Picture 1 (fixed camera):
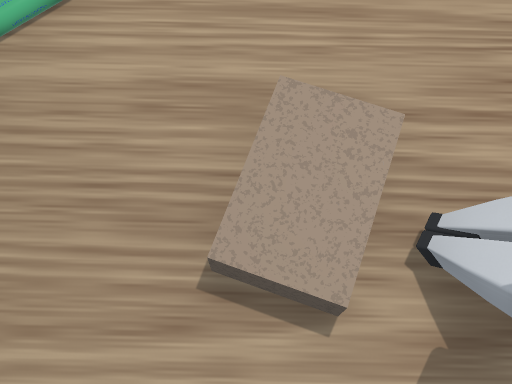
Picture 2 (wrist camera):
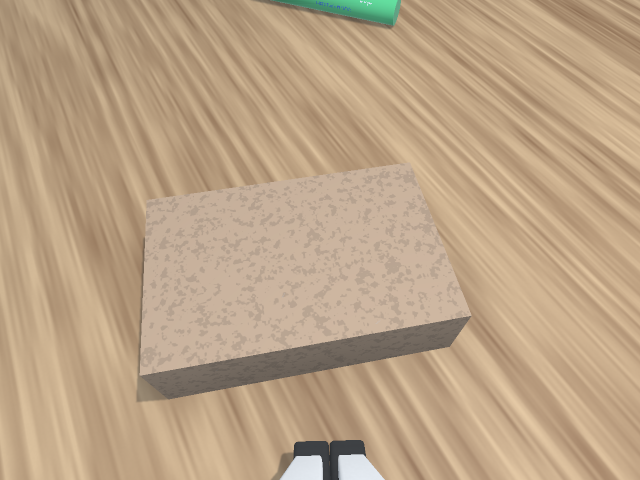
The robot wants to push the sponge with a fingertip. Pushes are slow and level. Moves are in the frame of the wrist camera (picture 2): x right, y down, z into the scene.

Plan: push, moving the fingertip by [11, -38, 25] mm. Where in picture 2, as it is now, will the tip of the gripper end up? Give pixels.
[359, 319]

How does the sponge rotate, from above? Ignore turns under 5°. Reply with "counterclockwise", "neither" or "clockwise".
counterclockwise
